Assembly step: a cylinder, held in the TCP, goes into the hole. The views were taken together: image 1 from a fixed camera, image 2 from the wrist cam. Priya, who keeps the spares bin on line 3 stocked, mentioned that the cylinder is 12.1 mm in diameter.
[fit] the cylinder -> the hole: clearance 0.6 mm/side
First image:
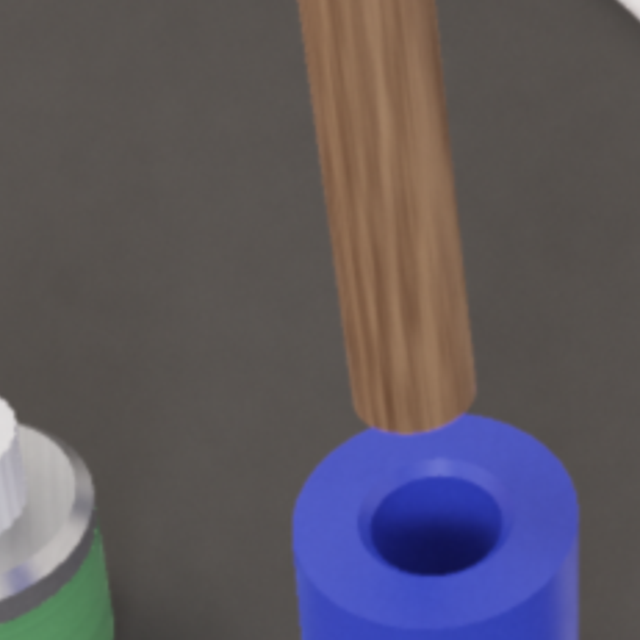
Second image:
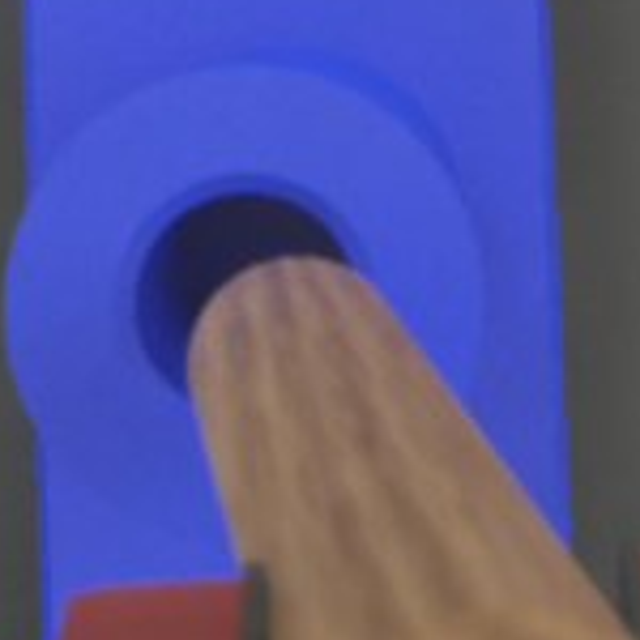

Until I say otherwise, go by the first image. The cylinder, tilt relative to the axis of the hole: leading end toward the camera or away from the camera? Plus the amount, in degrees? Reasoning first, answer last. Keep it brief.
Leading end at x=414, y=393
30 mm back along its center line: x=384, y=144
If it were straight, that would be at x=403, y=163
The difference has a component of 21.3 px away from the camera
At about 7.0 px/mm, that's 21.3 / 7.0 = 3.0 mm
Its rear end leans asin(3.0 / 30) = 6° that way, so its leading end points toward the camera
Answer: 6° toward
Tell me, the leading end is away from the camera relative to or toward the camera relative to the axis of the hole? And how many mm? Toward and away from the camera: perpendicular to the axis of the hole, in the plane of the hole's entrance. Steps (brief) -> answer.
Leading end at x=414, y=393, hole at x=436, y=517
Gap along the axis ≈ 13.8 mm
Pushed straight in, it lands at x=419, y=489
Its miss has a component of 28.8 px away from the camera
Scale that way ≈ 7.45 px/mm
Offset = 28.8 / 7.45 = 3.9 mm
Answer: 3.9 mm away
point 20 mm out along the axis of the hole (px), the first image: x=429, y=375
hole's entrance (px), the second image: x=244, y=305
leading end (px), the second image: x=297, y=366
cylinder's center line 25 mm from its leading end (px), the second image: x=334, y=443
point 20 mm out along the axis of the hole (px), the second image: x=227, y=338
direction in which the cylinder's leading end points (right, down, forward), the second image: [-0.16, 0.01, 0.99]
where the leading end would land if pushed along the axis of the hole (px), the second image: x=304, y=341
